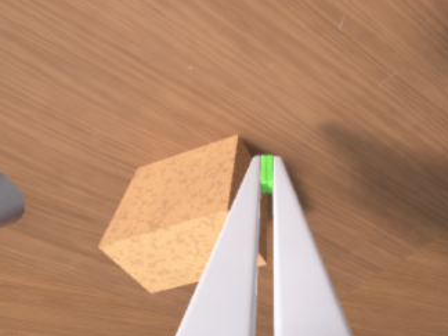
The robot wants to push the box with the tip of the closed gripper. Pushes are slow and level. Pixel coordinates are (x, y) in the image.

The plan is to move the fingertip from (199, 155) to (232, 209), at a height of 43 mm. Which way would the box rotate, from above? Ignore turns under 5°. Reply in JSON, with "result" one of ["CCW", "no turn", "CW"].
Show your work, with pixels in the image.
In the image, it goes mostly down.
The center of mass is at (195, 211). Projected to the push's height, it's at (190, 235).
The push's line passes right of the center of mass.
Pushing down, right of the center of mass, turns it clockwise.
Answer: {"result": "CW"}
